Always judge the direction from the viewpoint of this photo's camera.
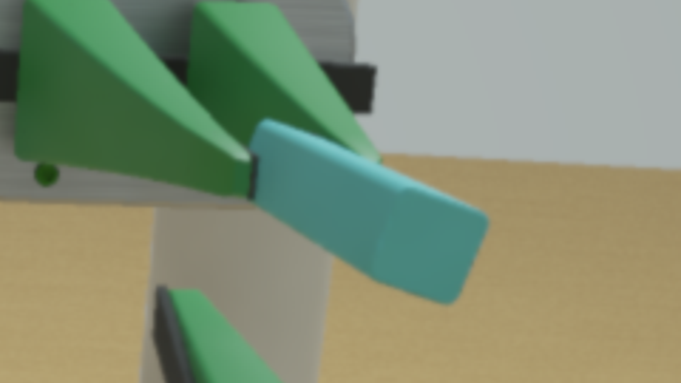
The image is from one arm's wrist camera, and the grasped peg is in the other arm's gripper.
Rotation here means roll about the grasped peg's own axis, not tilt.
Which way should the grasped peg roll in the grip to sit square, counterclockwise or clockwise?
Counterclockwise
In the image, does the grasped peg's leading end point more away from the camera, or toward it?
Toward
